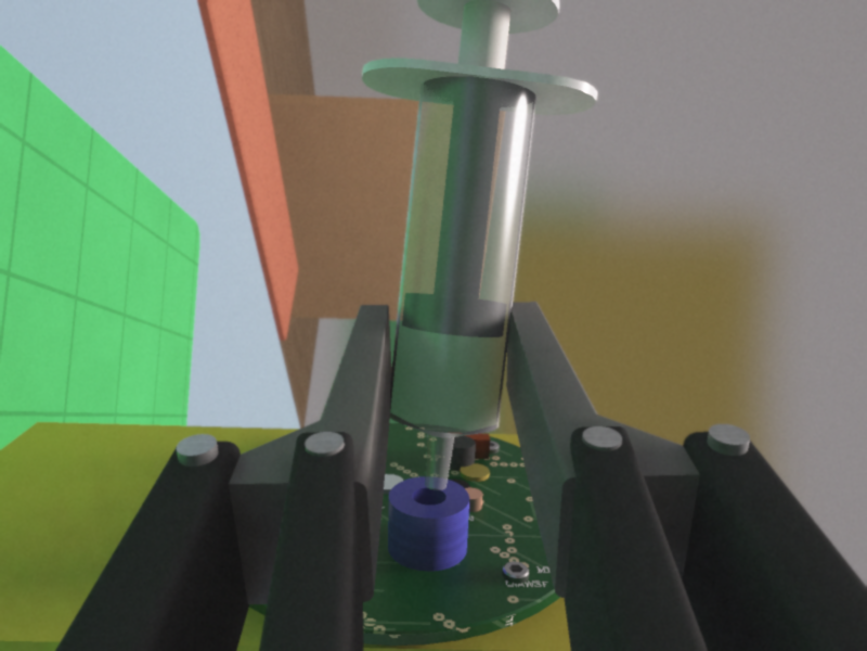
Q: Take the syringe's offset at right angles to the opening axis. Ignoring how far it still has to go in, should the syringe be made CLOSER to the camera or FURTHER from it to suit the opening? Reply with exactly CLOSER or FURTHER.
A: FURTHER
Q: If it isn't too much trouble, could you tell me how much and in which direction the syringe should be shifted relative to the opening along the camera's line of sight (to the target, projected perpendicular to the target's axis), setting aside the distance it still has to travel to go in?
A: 1.2 mm away from the camera
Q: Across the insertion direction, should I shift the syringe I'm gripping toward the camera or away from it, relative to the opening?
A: I should shift it away from the camera.
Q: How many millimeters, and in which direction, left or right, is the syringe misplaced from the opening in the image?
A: 1.1 mm, right
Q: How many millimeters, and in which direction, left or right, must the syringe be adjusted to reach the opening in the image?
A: 1.1 mm, left
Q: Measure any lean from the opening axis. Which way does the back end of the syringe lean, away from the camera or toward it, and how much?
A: Away from the camera, 11 degrees.
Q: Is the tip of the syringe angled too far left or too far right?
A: Too far left
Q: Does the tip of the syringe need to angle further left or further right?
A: Further right
